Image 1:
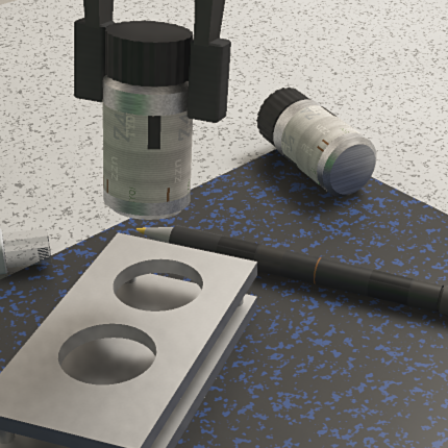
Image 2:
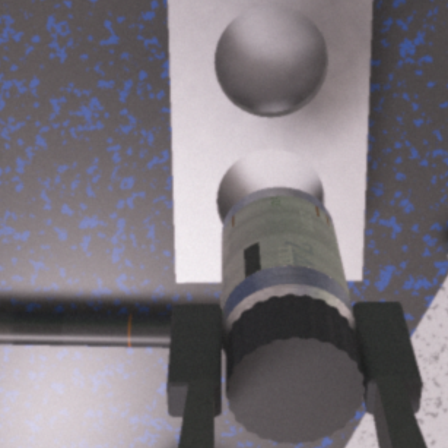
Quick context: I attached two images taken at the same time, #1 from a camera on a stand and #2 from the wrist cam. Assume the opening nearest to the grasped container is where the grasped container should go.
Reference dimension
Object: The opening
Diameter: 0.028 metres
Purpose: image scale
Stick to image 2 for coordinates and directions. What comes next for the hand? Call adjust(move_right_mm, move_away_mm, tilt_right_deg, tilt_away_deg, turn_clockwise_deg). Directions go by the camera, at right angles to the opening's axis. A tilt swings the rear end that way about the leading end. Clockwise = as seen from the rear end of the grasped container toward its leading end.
adjust(-0.6, 4.6, 1, -10, 0)
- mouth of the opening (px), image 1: (158, 284)
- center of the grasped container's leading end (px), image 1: (146, 205)
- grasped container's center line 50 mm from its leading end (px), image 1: (149, 35)
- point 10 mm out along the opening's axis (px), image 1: (156, 258)
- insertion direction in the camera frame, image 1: [-0.04, 0.80, 0.60]
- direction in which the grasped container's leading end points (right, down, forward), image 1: [-0.08, 0.89, 0.46]
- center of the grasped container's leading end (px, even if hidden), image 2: (277, 231)
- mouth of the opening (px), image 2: (270, 201)
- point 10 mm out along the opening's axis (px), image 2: (272, 215)
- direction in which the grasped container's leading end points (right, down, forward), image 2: [-0.01, -0.46, 0.89]
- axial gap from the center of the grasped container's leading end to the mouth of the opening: 31.6 mm
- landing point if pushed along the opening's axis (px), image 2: (270, 184)
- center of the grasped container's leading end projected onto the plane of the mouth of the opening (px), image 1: (152, 292)

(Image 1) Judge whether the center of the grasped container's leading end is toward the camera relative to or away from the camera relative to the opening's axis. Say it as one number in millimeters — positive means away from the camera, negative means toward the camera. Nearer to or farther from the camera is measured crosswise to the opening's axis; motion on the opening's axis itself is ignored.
-4.2

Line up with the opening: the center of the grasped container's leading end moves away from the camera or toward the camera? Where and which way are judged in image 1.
away
